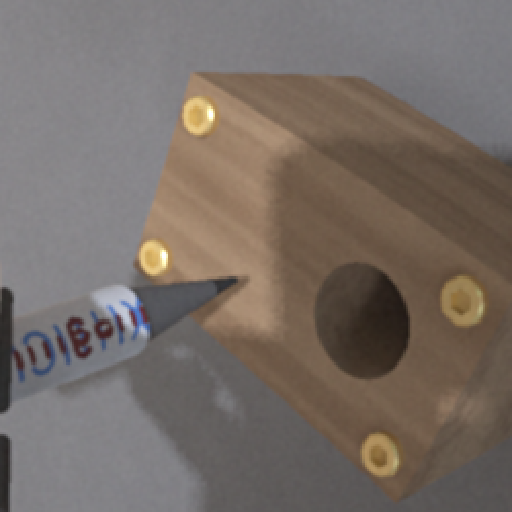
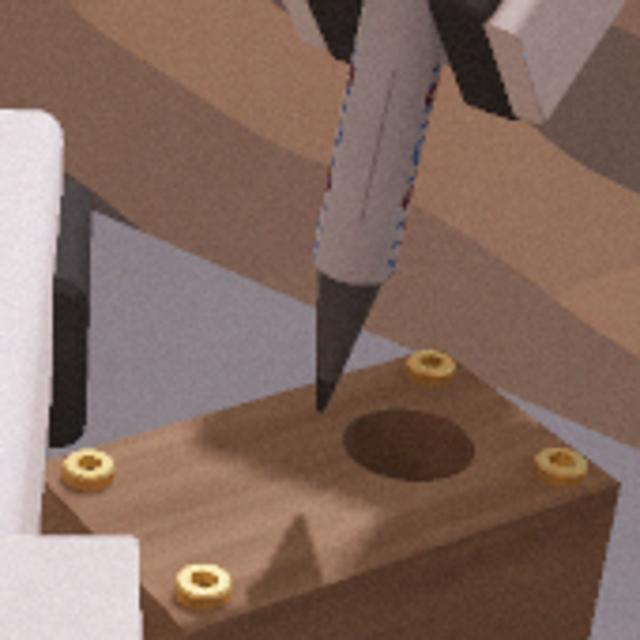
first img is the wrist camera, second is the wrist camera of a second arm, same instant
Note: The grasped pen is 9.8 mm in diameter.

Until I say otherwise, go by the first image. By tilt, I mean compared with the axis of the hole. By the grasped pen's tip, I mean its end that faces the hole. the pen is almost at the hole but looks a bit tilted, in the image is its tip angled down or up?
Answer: its tip is angled up.

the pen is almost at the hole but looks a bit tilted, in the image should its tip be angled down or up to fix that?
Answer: its tip should be angled down.

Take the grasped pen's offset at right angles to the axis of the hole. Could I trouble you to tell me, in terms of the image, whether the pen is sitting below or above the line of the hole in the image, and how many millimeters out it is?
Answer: Above, 10.2 mm

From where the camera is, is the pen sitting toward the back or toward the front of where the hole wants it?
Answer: back

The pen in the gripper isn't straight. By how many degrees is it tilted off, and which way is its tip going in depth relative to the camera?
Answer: 2°, tip toward the camera
